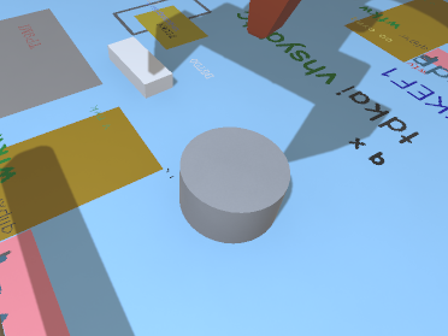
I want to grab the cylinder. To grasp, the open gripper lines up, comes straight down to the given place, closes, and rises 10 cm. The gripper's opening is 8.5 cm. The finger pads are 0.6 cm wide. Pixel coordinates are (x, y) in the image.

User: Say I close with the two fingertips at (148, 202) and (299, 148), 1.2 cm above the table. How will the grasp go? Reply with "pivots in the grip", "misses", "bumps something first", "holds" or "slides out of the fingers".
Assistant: holds
